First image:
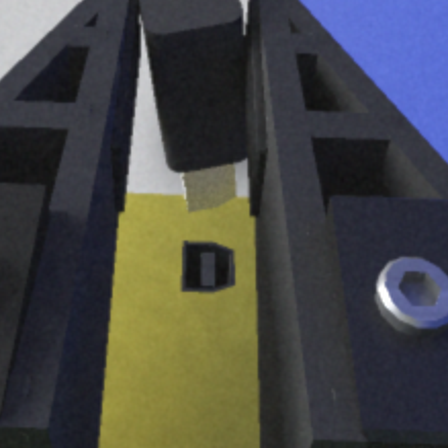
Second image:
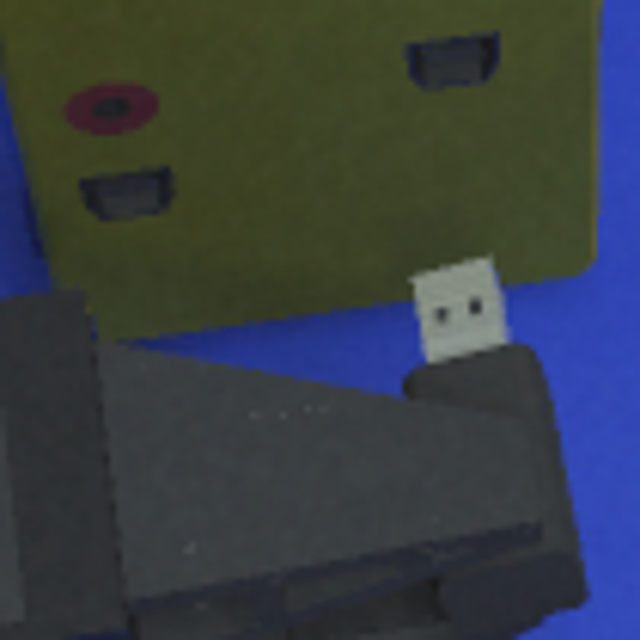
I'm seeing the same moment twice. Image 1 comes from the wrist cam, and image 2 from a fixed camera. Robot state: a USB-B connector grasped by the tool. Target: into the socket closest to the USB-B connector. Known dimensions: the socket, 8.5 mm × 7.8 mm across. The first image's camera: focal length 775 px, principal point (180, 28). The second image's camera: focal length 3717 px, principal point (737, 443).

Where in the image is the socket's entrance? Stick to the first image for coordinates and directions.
(208, 266)
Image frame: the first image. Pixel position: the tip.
(208, 186)
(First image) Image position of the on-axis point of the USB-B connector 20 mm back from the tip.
(197, 90)
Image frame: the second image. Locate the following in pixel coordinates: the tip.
(458, 284)
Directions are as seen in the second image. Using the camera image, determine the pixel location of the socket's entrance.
(453, 62)
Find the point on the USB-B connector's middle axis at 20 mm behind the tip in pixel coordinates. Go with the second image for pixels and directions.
(488, 449)
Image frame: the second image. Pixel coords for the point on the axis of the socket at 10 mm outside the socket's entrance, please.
(468, 143)
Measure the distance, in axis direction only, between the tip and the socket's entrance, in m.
0.0268 m
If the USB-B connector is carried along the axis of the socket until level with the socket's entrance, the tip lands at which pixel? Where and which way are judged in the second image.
(419, 61)
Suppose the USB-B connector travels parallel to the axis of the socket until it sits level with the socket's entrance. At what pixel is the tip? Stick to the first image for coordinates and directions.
(202, 285)
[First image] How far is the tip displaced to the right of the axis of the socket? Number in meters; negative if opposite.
-0.0008
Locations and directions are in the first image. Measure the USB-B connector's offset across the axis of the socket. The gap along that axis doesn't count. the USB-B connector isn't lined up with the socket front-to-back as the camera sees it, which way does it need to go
back, away from the camera
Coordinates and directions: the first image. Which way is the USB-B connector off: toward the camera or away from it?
Toward the camera, 3.6 mm.
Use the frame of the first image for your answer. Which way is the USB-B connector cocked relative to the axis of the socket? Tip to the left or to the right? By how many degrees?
Right, 6°
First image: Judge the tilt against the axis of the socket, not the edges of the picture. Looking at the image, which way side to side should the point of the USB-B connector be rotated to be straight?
Left
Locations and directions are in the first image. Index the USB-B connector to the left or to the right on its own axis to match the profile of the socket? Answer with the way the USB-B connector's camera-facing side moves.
Left
